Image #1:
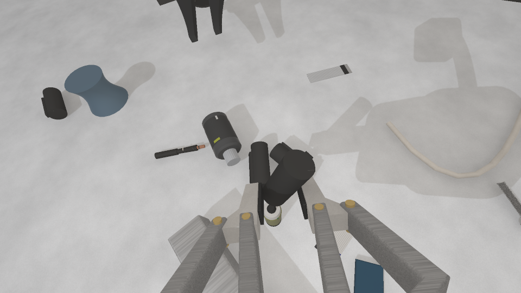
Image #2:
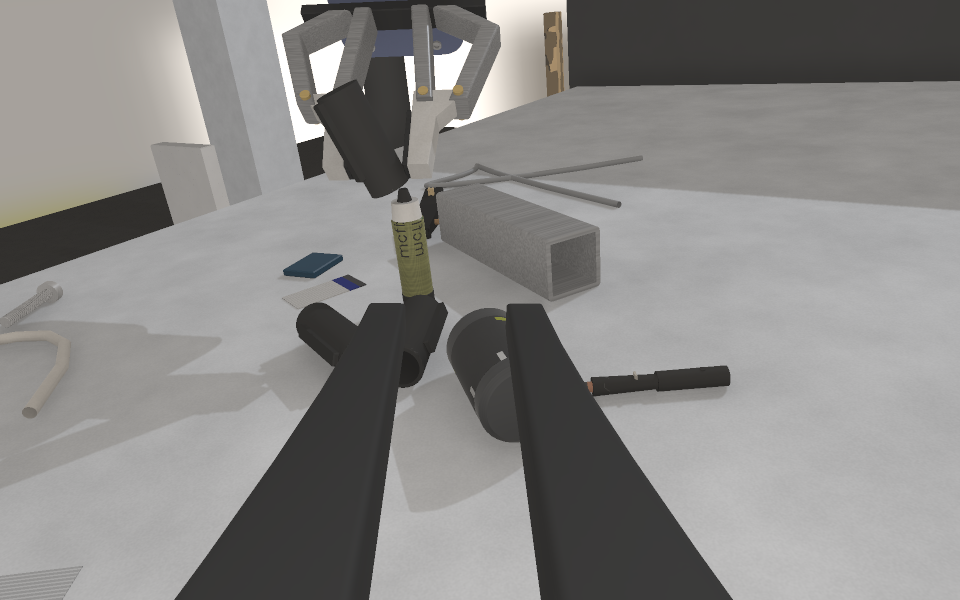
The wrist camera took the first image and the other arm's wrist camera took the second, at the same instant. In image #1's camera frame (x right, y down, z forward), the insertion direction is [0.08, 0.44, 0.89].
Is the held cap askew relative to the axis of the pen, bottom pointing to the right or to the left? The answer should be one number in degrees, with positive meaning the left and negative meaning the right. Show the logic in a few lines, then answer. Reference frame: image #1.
Bottom at [274, 193]
30 mm back along its center line: [289, 175]
If it were straight, that would be at [273, 181]
The difference has a component of 16.7 px to the right
At about 1.74 px/mm, that's 16.7 / 1.74 = 9.6 mm
Its upper end leans asin(9.6 / 30) = 19° that way, so its bottom points to the left
=> 19
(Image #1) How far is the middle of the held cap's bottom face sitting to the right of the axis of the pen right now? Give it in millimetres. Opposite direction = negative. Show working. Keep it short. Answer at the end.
Bottom at [274, 193], pen at [271, 207]
Gap along the axis ≈ 3.1 mm
Pushed straight on, it lands at [274, 194]
Its miss has a component of 3.6 px to the right
Scale that way ≈ 1.42 px/mm
Offset = 3.6 / 1.42 = 2.5 mm
=> 2.5
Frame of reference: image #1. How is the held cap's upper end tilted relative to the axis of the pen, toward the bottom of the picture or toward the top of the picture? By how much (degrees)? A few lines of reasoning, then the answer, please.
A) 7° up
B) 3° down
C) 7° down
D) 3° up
Bottom at [274, 193]
30 mm back along its center line: [289, 175]
If it were straight, that would be at [273, 181]
The difference has a component of 6.2 px toward the top of the picture
At about 1.68 px/mm, that's 6.2 / 1.68 = 3.7 mm
Its upper end leans asin(3.7 / 30) = 7° that way, so its bottom points toward the bottom of the picture
=> A
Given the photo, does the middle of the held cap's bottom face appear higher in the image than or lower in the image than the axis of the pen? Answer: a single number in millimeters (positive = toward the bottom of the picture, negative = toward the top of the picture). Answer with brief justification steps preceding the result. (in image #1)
Bottom at [274, 193], pen at [271, 207]
Gap along the axis ≈ 3.1 mm
Pushed straight on, it lands at [274, 194]
Its miss has a component of 12.6 px toward the top of the picture
Scale that way ≈ 1.44 px/mm
Offset = 12.6 / 1.44 = 8.8 mm
=> -8.8
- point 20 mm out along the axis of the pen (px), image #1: [270, 201]
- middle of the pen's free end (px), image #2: [402, 188]
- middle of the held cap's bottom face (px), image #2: [390, 187]
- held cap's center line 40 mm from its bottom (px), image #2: [342, 100]
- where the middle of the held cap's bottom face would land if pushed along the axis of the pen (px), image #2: [391, 194]
